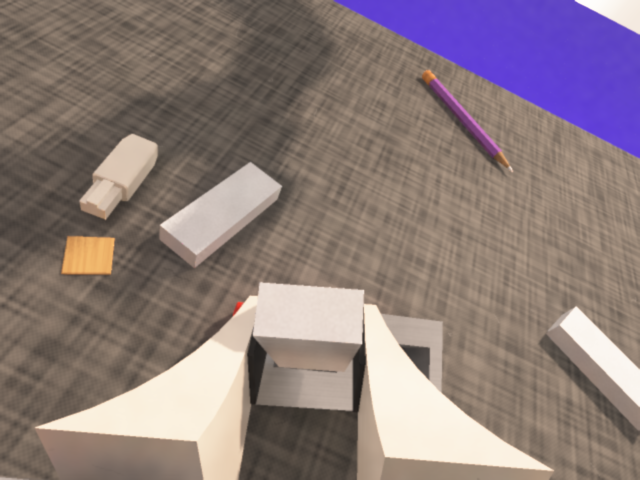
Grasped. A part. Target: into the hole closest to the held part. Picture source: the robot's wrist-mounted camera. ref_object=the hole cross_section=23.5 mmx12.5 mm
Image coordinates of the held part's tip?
(313, 352)
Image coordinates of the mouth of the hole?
(307, 351)
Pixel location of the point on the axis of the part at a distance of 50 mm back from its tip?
(310, 325)
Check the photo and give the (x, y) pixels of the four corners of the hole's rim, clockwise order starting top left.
(277, 330), (339, 337), (337, 372), (273, 367)
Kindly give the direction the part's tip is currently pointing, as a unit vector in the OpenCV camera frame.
[0.00, 0.37, 0.93]
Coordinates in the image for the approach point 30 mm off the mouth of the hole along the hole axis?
(335, 353)
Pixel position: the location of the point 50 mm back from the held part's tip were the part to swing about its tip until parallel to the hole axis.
(371, 355)
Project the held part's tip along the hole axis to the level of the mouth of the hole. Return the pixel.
(307, 352)
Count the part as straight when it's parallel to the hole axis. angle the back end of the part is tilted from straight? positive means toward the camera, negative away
+17.3°
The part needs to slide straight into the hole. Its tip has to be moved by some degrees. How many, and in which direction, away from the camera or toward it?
17.3 degrees, toward the camera.
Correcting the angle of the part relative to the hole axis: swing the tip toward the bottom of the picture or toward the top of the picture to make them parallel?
up
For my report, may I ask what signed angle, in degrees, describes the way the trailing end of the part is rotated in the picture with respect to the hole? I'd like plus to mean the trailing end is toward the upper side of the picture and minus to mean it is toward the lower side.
+7.2°
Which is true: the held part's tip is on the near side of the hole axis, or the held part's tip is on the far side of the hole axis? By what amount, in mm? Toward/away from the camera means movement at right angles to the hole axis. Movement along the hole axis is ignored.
0 mm
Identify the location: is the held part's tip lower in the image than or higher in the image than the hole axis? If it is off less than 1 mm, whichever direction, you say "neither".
neither
